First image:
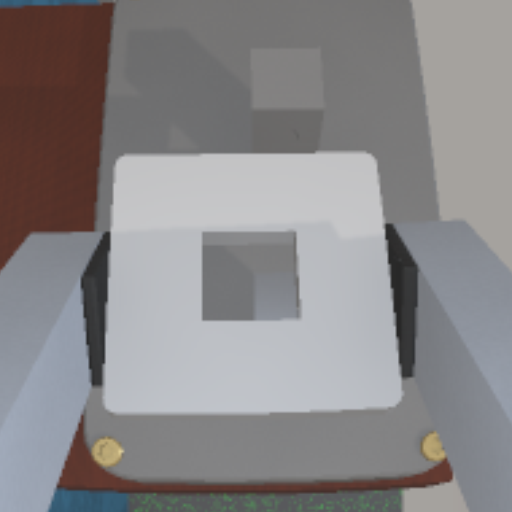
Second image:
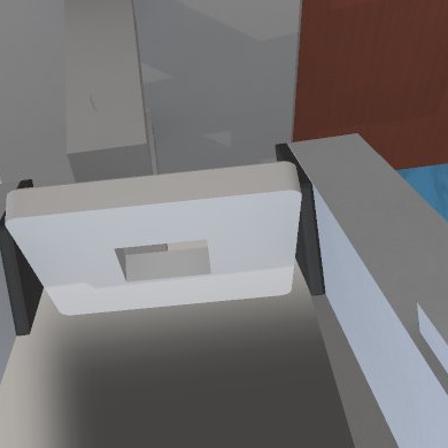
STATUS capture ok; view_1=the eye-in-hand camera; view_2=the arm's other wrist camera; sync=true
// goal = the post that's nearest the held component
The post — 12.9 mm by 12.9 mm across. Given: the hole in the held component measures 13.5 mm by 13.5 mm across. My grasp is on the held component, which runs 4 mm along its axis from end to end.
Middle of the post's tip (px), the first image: x=295, y=310
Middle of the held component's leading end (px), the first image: x=249, y=286
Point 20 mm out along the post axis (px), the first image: x=301, y=273
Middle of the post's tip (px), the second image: x=112, y=170
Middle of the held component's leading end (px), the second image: x=162, y=234
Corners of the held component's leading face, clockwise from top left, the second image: x=3, y=189, x=296, y=158, x=286, y=269, x=62, y=290
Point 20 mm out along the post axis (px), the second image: x=119, y=285
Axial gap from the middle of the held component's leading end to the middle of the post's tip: 12 mm
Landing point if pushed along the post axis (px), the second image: x=155, y=166
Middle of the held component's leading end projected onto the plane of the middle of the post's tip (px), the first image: x=249, y=308
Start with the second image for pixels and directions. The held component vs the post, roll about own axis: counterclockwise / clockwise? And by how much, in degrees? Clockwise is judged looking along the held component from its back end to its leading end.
1 deg counterclockwise
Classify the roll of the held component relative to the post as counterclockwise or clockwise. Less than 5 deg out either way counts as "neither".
neither
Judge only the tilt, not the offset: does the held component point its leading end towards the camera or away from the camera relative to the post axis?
Towards
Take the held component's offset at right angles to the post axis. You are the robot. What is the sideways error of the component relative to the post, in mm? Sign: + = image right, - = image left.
+7 mm
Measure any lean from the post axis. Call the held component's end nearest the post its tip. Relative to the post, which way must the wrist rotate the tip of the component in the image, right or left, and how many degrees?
Left, 2 degrees
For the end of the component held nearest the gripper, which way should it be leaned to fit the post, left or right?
right
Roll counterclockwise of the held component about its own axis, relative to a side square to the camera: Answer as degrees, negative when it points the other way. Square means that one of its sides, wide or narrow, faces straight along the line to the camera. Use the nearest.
4
